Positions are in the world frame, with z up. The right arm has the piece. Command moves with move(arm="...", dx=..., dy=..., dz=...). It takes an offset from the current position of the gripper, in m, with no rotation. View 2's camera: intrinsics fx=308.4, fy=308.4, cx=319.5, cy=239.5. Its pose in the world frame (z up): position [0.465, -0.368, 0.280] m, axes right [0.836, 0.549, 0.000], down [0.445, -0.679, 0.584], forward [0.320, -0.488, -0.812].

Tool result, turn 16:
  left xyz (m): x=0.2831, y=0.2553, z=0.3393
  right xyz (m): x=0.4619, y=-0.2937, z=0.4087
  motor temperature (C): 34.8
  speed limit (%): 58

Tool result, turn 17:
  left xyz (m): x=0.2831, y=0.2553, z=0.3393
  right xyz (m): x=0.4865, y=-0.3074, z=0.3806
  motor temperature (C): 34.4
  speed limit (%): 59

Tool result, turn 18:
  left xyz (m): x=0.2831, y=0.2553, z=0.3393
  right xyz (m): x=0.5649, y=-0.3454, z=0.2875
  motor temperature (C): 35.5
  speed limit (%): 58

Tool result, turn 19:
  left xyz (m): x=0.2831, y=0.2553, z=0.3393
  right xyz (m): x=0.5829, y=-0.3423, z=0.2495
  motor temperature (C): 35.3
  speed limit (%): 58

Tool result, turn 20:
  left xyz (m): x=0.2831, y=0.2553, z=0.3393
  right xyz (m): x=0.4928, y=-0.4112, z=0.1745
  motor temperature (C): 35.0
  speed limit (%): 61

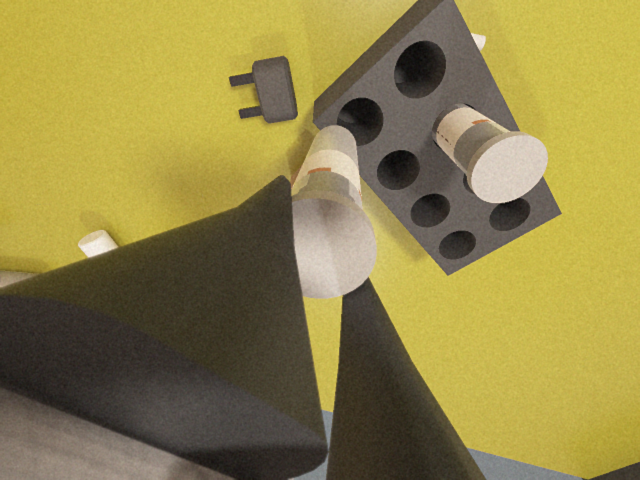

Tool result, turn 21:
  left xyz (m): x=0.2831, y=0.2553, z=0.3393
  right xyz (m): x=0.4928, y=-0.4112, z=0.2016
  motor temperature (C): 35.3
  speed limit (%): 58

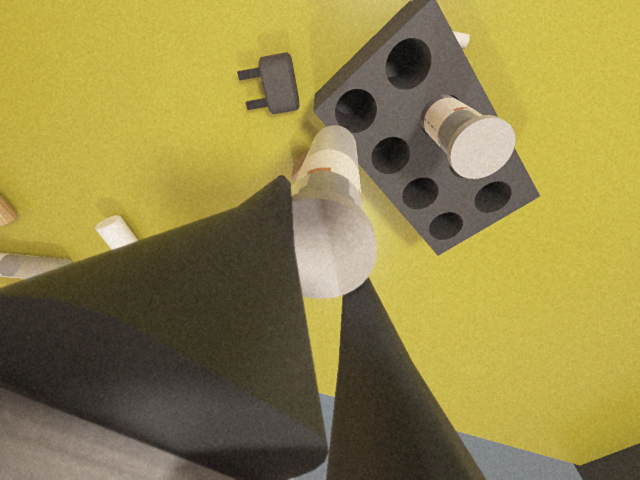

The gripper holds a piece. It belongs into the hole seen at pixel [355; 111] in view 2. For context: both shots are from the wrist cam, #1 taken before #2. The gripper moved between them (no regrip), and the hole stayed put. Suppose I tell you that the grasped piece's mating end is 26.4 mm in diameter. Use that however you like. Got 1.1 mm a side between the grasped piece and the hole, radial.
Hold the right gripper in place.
move(arm="right", dx=0.0000, dy=0.0000, dz=0.0000)
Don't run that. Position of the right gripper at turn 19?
x=0.5829, y=-0.3423, z=0.2495
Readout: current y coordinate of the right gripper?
-0.4112 m
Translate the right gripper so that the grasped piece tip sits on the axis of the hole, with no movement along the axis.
move(arm="right", dx=0.0066, dy=0.0186, dz=0.0000)
